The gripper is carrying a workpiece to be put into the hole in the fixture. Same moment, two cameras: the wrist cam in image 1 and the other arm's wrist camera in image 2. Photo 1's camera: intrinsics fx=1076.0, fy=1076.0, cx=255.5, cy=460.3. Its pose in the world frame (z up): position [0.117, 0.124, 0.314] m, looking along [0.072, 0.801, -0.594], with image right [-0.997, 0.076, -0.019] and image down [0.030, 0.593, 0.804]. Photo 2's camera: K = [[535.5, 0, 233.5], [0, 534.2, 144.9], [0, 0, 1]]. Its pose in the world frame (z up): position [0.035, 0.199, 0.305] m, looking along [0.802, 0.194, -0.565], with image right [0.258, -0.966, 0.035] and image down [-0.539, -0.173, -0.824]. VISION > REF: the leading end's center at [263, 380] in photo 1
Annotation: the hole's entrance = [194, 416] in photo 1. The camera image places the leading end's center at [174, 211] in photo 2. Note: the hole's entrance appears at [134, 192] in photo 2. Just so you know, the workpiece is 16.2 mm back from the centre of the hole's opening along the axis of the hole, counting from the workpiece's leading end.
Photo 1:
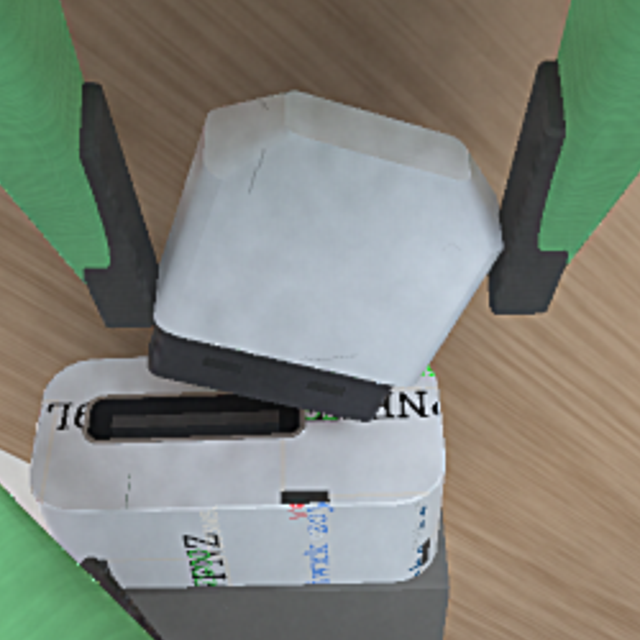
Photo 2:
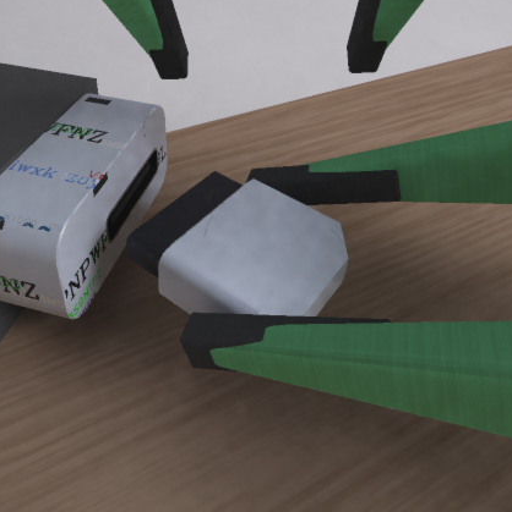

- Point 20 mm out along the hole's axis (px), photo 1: [176, 325]
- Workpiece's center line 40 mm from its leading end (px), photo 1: [375, 142]
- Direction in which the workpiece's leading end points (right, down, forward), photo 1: [-0.30, 0.59, 0.75]
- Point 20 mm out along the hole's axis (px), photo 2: [204, 206]
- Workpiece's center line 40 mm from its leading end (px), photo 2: [319, 296]
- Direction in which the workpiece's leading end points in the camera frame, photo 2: [-0.80, -0.39, 0.46]
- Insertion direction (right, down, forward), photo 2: [-0.97, -0.17, 0.19]
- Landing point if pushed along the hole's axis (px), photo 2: [113, 198]
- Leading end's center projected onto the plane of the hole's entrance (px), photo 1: [270, 451]
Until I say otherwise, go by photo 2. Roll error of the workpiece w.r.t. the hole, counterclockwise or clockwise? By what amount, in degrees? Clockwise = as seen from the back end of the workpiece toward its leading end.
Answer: 0 degrees
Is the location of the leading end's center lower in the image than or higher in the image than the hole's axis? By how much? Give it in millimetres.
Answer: Lower, 2.7 mm
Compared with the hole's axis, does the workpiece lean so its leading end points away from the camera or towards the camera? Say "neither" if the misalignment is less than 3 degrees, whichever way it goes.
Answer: Away
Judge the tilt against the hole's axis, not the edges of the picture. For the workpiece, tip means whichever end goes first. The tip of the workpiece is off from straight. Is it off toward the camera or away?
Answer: away
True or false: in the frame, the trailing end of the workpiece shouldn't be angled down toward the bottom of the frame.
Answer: True
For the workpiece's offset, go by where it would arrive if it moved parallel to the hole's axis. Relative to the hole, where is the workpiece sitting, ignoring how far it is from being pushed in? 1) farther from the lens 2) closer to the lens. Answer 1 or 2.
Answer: 2
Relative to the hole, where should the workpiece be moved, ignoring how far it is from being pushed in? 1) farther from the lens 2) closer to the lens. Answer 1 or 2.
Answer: 1
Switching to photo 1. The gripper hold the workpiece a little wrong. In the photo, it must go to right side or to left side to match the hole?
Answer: Left side
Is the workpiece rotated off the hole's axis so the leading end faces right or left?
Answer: Left
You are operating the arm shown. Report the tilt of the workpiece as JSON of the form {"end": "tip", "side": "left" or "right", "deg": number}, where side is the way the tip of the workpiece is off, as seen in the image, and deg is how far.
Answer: {"end": "tip", "side": "left", "deg": 22}
